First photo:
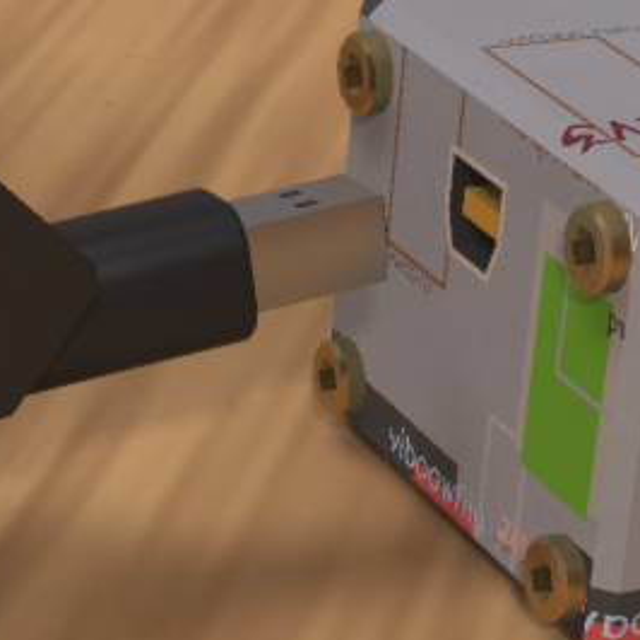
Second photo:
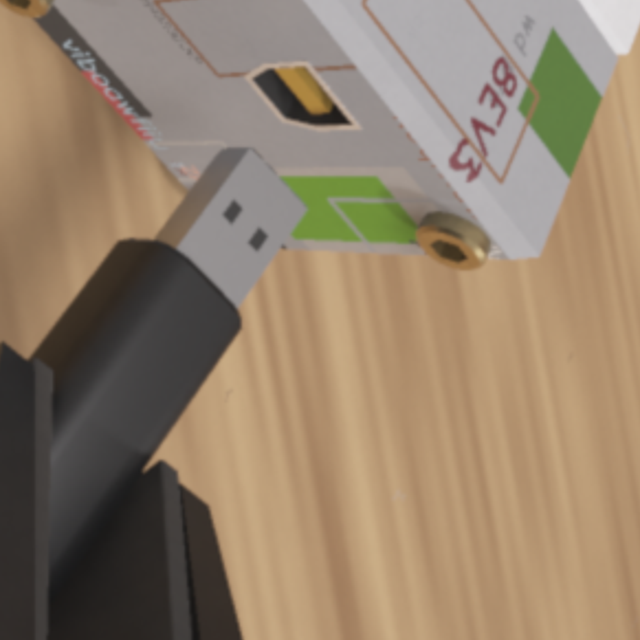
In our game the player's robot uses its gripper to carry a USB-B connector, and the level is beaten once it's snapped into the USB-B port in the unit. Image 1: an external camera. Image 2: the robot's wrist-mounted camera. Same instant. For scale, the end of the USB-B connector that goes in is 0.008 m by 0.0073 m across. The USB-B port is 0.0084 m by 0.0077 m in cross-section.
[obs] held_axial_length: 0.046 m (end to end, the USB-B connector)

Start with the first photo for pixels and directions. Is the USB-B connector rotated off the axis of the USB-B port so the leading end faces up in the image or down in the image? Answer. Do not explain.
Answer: up
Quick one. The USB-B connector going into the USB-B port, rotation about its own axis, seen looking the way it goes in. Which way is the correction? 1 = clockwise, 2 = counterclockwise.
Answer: 1
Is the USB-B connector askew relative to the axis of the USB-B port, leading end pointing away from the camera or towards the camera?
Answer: towards
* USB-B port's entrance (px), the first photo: (473, 216)
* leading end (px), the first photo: (369, 227)
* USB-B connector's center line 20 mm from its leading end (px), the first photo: (134, 285)
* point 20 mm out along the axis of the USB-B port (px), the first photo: (247, 243)
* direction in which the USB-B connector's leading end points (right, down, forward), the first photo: [0.94, -0.27, 0.22]
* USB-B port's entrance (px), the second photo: (298, 97)
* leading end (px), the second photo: (257, 176)
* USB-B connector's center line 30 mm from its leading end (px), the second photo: (58, 450)
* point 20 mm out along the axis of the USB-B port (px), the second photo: (205, 274)
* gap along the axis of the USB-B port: 9 mm
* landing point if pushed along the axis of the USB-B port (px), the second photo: (298, 97)
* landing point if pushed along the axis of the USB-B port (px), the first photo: (473, 215)
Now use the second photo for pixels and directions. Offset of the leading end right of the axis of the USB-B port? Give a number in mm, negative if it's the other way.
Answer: 0
